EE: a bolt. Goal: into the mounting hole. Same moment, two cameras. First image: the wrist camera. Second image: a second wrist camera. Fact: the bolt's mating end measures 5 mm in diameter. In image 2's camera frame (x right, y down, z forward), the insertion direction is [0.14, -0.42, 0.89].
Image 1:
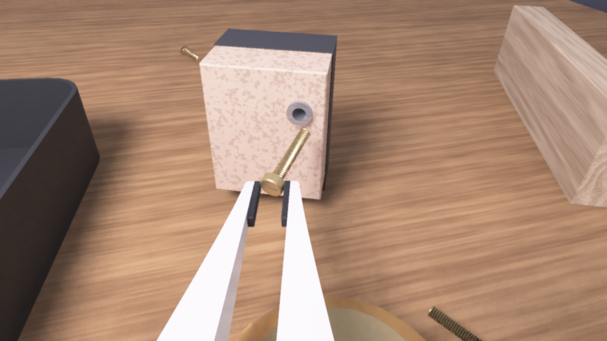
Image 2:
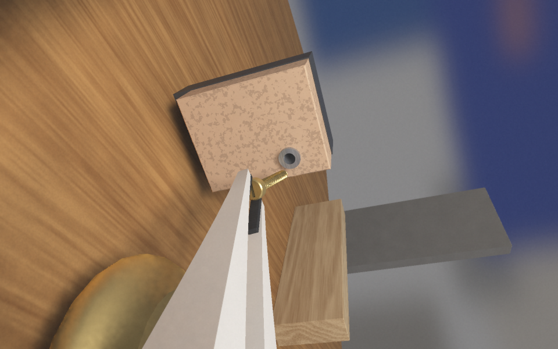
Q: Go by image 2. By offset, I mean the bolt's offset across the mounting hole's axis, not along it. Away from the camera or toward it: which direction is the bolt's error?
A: Away from the camera.

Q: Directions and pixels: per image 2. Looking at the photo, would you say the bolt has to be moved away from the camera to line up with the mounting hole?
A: No

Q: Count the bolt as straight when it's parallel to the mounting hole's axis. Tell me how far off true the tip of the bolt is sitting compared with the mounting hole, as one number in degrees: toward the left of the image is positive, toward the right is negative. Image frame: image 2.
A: -19°

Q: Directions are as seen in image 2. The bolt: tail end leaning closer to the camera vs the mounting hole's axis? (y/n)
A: yes

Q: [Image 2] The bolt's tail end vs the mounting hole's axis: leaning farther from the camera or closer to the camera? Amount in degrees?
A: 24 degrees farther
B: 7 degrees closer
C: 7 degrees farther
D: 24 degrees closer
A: B

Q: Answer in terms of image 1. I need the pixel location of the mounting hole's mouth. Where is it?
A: (299, 114)

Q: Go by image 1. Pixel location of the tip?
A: (305, 132)

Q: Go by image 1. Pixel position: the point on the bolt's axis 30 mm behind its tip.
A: (273, 182)

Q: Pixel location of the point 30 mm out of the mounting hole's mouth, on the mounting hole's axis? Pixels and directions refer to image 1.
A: (287, 151)

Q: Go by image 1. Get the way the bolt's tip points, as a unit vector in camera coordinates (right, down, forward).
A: [0.40, -0.70, 0.60]

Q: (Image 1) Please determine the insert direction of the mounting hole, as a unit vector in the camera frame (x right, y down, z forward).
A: [0.14, -0.58, 0.80]

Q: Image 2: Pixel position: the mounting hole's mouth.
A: (289, 158)

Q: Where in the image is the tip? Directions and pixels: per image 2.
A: (283, 174)

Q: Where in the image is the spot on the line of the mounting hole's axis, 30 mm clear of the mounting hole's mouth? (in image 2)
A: (281, 184)

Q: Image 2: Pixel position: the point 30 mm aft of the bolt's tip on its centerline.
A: (255, 188)

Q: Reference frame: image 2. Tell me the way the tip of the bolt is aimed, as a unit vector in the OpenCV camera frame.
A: [0.41, -0.20, 0.89]

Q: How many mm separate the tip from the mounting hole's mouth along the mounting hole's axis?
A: 9.5 mm

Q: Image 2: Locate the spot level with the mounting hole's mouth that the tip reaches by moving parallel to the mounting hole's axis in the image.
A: (285, 166)

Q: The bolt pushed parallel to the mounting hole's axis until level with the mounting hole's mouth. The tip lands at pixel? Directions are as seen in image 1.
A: (308, 121)

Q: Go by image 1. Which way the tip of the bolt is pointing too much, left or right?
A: It points too much to the right.

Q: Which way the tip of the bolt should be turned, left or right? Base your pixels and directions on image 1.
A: It should be turned to the left.
